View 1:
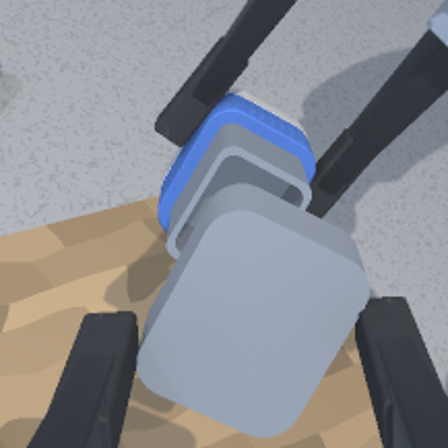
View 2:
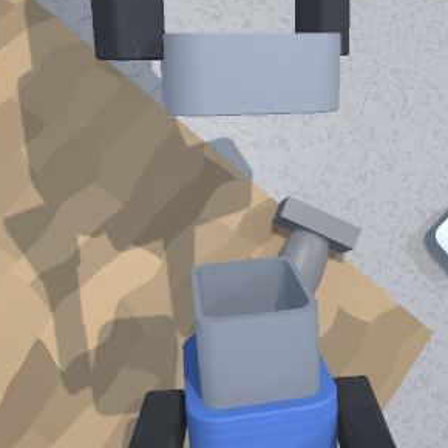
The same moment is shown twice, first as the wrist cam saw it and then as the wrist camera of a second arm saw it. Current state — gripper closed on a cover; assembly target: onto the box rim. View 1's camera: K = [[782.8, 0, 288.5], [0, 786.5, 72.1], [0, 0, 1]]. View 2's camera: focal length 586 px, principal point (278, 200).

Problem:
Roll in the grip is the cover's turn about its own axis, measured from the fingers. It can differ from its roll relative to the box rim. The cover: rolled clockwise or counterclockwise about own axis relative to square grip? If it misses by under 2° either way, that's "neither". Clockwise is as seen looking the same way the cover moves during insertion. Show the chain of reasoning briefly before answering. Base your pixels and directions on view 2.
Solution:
Across its leading end, its midline runs from (164, 106) to (318, 102)
Square in the fingers, that would run from (178, 110) to (298, 99)
So it's rolled about 30° clockwise
Answer: Clockwise

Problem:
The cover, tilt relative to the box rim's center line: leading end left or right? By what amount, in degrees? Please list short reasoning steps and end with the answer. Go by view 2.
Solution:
Leading end at (243, 104)
10 mm back along its center line: (242, 57)
If it were straight, that would be at (241, 57)
The difference has a component of 1.6 px right
At about 4.69 px/mm, that's 1.6 / 4.69 = 0.3 mm
Its rear end leans asin(0.3 / 10) = 2° that way, so its leading end points left
Answer: 2° left

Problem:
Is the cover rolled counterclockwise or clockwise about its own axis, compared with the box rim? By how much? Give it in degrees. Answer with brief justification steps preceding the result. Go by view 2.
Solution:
Across its leading end, its midline runs from (164, 106) to (318, 102)
Matched to the box rim, that would run from (164, 106) to (319, 102)
So it's rolled about 2° counterclockwise
Answer: 2° counterclockwise

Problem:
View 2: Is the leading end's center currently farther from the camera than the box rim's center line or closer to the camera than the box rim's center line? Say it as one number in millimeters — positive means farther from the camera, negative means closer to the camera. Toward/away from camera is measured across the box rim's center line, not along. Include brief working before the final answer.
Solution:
View 2: leading end at (243, 104), box rim at (249, 285)
View 1: leading end at (252, 290), box rim at (239, 220)
Let g be the gap along the axis, d the offset away from view 2's camera, and s the offset to the right in view 2
s ≈ 1.0 mm
In view 2 it looks 39.0 mm out along the axis: 0.92 g + 0.4 d = 39.0
In view 1 it looks 1.5 mm across the axis (right is positive): -0.66 d - 0.75 s = 1.5
Solving: g = 43.9 mm, d = -3.4 mm
Answer: -3.4

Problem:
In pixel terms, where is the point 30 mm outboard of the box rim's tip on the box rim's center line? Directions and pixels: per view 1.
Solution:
(243, 273)

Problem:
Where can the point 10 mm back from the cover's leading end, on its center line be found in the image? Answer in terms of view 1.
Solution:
(252, 315)

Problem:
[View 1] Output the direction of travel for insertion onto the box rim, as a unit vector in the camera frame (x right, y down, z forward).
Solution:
[-0.09, -0.22, 0.97]

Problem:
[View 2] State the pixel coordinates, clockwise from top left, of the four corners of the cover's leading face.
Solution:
(161, 98), (295, 95), (349, 112), (168, 117)

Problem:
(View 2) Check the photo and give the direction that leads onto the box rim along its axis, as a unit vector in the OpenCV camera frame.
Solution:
[0.04, 0.96, 0.27]

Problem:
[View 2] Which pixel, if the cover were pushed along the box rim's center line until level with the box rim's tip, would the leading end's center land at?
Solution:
(254, 291)

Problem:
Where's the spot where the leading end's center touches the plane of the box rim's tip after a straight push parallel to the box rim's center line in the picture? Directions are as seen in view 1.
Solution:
(244, 208)

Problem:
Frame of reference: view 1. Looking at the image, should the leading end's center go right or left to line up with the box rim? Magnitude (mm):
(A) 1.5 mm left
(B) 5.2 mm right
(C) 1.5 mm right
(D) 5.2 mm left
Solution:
A

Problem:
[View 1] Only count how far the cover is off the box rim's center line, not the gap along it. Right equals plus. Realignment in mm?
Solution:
-1.5 mm
